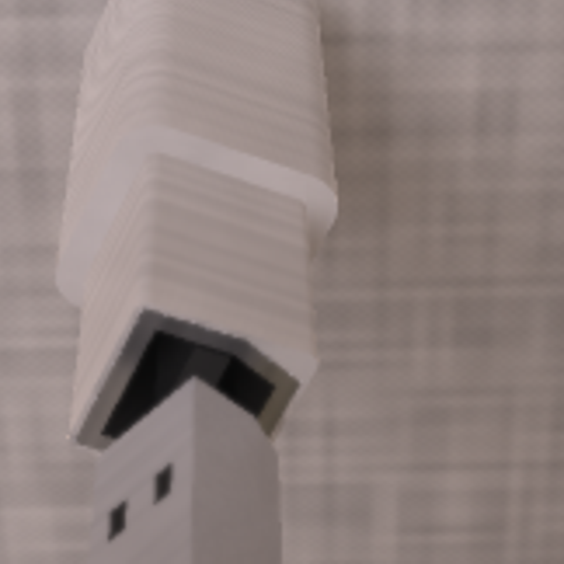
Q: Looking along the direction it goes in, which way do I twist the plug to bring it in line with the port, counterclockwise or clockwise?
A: Twist it 19.6° counterclockwise.

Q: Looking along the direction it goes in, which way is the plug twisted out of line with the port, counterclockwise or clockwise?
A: It's twisted 19.6° clockwise out of line.

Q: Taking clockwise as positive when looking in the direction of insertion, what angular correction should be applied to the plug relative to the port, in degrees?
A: -19.6°
